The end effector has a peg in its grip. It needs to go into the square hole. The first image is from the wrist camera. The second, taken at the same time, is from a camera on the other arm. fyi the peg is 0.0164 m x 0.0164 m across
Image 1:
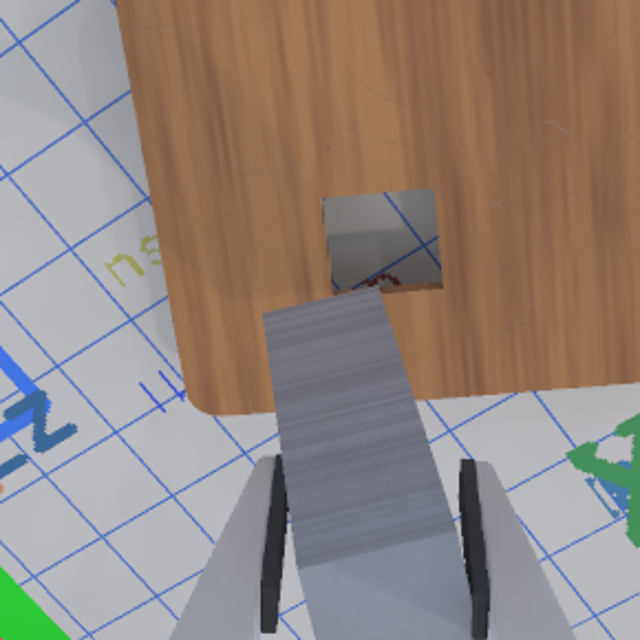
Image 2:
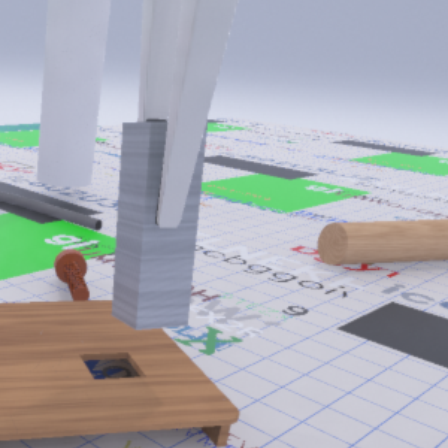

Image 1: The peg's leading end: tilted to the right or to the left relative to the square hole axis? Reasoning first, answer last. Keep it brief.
Leading end at [332, 350]
50 mm back along its center line: [385, 584]
If it were straight, that would be at [318, 598]
The difference has a component of 67.1 px to the right
At about 9.54 px/mm, that's 67.1 / 9.54 = 7.0 mm
Its rear end leans asin(7.0 / 50) = 8° that way, so its leading end points to the left
Answer: left

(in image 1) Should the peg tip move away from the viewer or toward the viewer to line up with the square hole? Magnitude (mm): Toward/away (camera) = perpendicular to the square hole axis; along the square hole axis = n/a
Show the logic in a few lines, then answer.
Image 1: leading end at [332, 350], square hole at [382, 244]
Image 2: leading end at [148, 320], square hole at [111, 365]
Let g be the gap along the axis, d the offset away from image 1's camera, and s the offset to the right in image 1
s ≈ -6.9 mm
In image 1 it looks 14.7 mm out along the axis: 0.45 g + 0.89 d + 0.03 s = 14.7
In image 2 it looks 14.5 mm out along the axis: 0.89 g + 0.12 d + 0.44 s = 14.5
Solving: g = 18.7 mm, d = 7.3 mm
Answer: toward, 7.3 mm

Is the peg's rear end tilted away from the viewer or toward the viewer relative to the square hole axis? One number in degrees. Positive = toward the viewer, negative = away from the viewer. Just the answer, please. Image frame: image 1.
2

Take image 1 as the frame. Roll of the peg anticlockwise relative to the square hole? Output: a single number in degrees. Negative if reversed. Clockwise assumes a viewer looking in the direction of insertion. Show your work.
Across its leading end, its midline runs from [275, 363] to [389, 336]
Matched to the square hole, that would run from [274, 359] to [389, 340]
So it's rolled about 5° anticlockwise
Answer: 5

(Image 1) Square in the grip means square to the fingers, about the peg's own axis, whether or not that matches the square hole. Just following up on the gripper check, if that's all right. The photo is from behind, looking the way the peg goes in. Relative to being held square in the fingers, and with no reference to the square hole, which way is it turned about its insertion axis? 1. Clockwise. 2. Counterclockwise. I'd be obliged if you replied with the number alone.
2

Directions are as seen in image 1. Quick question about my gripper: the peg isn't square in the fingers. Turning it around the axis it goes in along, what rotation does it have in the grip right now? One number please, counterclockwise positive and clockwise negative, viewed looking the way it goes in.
12°

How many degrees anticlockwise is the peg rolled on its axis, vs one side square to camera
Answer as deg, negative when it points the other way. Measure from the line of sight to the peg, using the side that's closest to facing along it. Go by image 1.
0

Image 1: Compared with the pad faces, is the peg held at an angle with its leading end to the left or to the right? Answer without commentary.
left

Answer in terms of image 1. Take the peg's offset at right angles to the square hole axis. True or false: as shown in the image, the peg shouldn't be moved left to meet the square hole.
True

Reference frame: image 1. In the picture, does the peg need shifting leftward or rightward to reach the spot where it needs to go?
It needs shifting rightward.
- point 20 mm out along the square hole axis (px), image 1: [383, 309]
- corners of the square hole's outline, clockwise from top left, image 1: [320, 198], [433, 187], [443, 288], [333, 298]
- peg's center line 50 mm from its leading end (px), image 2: [162, 141]
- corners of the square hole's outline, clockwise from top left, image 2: [78, 354], [127, 352], [146, 376], [94, 379]
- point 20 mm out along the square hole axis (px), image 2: [119, 306]
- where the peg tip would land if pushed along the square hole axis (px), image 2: [139, 376]
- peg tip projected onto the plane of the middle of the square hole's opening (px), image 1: [335, 286]

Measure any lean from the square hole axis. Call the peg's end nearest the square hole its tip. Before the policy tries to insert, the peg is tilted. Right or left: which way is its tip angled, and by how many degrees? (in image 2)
Right, 4 degrees

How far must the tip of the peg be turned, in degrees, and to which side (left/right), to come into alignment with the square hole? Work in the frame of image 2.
4 degrees, left
